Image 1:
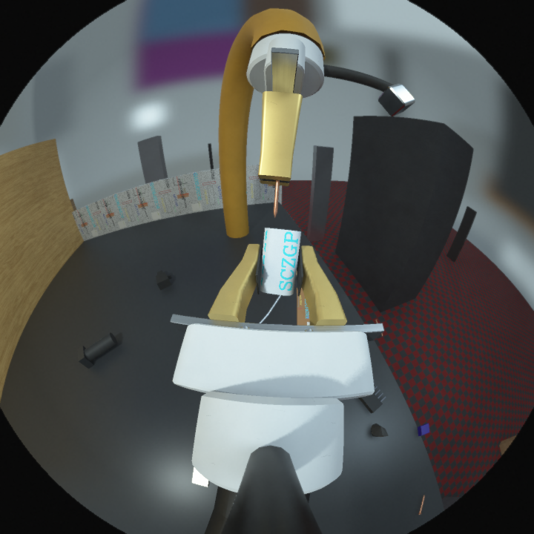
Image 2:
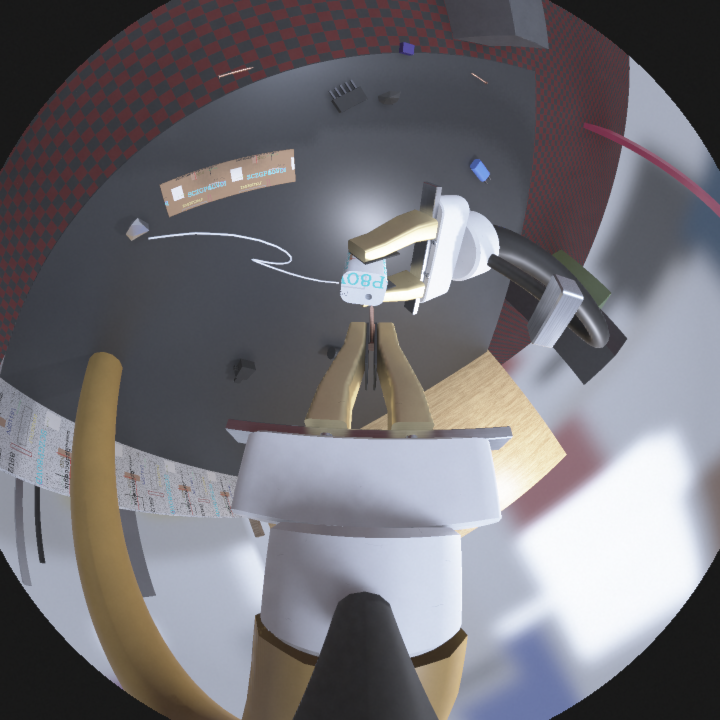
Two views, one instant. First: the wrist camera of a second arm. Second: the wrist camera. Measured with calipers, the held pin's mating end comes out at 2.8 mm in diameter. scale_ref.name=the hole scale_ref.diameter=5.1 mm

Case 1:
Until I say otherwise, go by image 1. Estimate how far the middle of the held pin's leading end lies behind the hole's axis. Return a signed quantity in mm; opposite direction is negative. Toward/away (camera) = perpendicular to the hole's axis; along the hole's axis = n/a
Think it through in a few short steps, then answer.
Image 1: tip at (274, 217), hole at (275, 228)
Image 2: tip at (371, 305), hole at (368, 296)
Let g be the gap along the axis, d the offset away from image 1's camera, and s the offset to the right in image 1
s ≈ -1.2 mm
In image 1 it looks 8.2 mm out along the axis: 1.0 g - 0.01 d = 8.2
In image 2 it looks 2.3 mm across the axis (right is positive): -1.0 d - 0.02 s = 2.3
Solving: g = 8.2 mm, d = -2.3 mm
Final answer: -2.3
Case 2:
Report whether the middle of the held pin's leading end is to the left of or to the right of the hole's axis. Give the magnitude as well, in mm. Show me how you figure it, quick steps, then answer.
Tip at (274, 217), hole at (275, 228)
Gap along the axis ≈ 8.2 mm
Pushed straight in, it lands at (273, 228)
Its miss has a component of 1.6 px to the left
Scale that way ≈ 1.37 px/mm
Offset = 1.6 / 1.37 = 1.2 mm
Final answer: 1.2 mm left
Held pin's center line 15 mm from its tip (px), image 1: (276, 197)
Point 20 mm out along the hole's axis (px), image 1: (278, 202)
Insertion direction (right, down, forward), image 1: [-0.10, 0.98, 0.20]
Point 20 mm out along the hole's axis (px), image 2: (367, 314)
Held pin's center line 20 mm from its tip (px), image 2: (371, 325)
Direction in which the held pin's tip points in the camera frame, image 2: [0.03, -0.76, 0.65]
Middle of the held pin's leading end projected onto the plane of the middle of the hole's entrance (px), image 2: (371, 298)
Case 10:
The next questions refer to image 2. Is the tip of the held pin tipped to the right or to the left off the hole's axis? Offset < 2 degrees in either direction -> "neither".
neither
